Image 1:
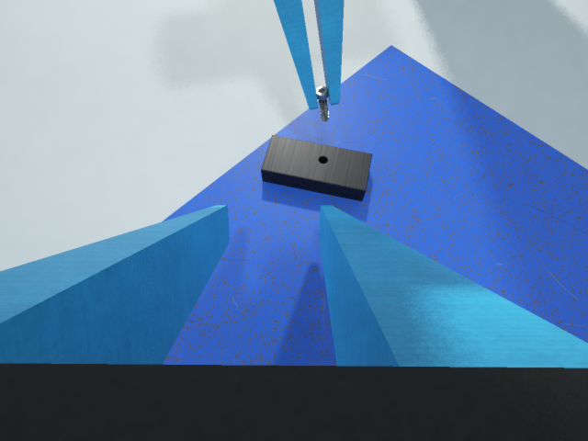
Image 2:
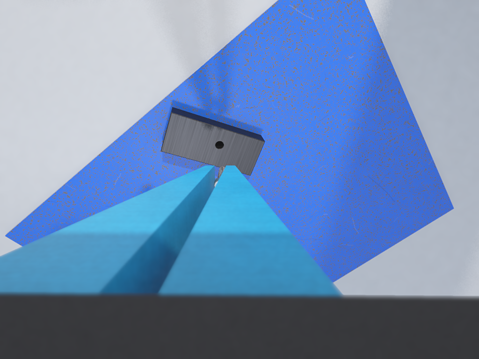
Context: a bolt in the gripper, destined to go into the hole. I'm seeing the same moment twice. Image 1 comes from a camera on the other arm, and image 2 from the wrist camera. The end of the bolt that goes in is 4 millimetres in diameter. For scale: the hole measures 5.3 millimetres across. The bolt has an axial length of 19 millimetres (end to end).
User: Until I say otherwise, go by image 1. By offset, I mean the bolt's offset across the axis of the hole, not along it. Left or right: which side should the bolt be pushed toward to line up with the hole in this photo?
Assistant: right
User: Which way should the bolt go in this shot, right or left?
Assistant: It should go right.
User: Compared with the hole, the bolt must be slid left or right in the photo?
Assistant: Right
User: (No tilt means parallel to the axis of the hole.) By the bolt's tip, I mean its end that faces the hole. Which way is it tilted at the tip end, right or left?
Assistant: right
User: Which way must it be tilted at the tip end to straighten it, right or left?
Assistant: left
